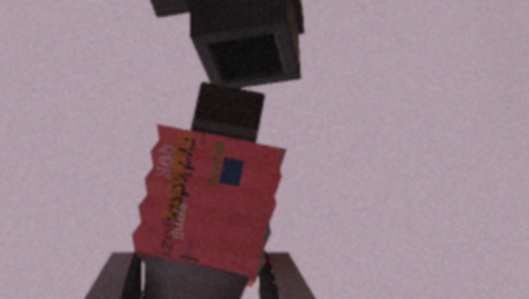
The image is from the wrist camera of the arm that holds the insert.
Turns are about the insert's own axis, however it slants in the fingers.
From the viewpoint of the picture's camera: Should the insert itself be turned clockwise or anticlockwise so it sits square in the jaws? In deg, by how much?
clockwise, 1 degree
